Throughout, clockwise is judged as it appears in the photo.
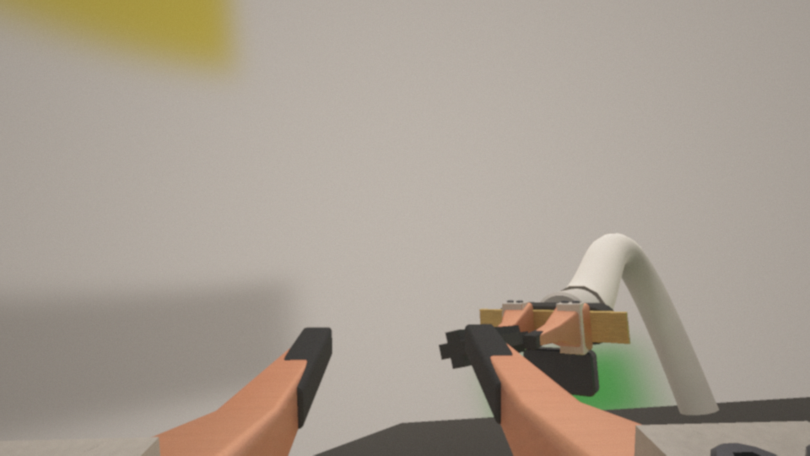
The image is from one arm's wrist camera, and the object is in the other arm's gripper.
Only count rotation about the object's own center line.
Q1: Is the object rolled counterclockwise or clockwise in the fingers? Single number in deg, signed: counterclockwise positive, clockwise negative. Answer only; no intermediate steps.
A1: 13.8
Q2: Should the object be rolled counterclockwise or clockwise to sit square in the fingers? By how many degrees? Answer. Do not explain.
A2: 13.8 degrees clockwise
